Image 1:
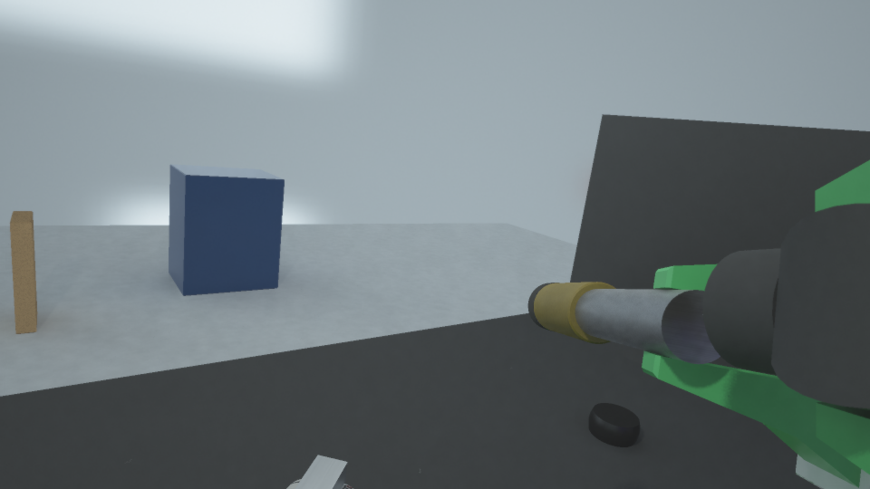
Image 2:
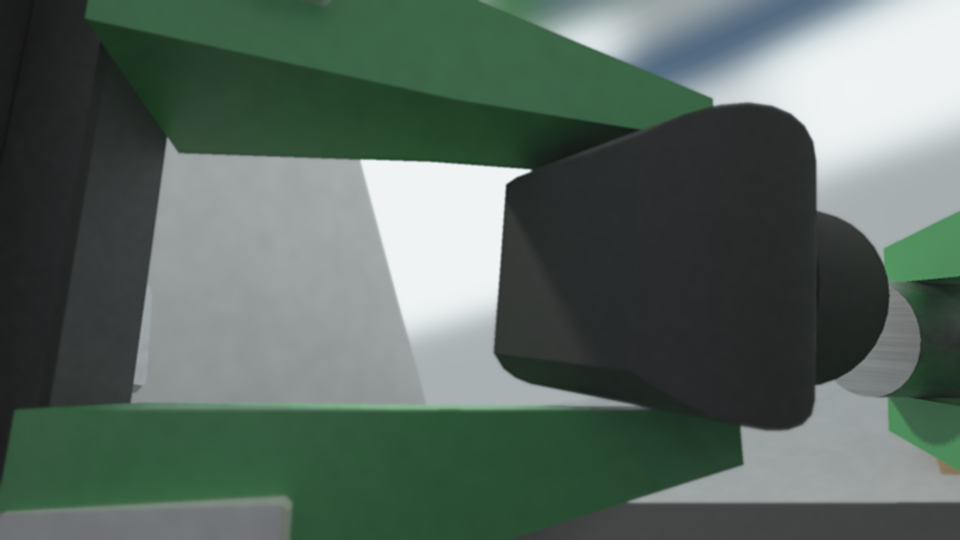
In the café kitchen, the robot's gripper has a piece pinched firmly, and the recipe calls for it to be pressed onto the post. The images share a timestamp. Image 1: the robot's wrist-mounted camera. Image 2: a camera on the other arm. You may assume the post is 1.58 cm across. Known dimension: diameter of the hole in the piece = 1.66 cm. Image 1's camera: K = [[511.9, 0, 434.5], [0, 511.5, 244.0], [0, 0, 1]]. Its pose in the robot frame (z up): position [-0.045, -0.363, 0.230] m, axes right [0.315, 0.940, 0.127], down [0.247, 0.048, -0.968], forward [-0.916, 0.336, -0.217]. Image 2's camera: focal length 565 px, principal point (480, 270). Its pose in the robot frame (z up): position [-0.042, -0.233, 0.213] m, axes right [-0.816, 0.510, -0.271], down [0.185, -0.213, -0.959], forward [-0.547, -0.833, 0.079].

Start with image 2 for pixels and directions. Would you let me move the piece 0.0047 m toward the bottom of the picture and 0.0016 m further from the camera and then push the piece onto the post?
No. Tilt the piece's rear end 3 degrees toward the bottom of the picture and 17 degrees further from the camera, pivoting on its leading end. Then make that move, and slide it straight on.
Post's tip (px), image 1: (697, 326)
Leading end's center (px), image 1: (746, 309)
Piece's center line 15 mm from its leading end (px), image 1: (830, 314)
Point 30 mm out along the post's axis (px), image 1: (803, 341)
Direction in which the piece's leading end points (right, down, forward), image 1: [-0.33, 0.07, 0.94]
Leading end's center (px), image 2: (792, 297)
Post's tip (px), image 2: (862, 337)
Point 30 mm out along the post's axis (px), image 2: (662, 329)
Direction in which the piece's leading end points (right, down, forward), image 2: [0.87, 0.12, 0.49]
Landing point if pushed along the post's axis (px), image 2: (874, 302)
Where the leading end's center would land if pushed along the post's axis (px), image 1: (708, 306)
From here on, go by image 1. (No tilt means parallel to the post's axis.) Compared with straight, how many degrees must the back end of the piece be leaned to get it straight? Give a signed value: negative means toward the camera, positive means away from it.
-17°
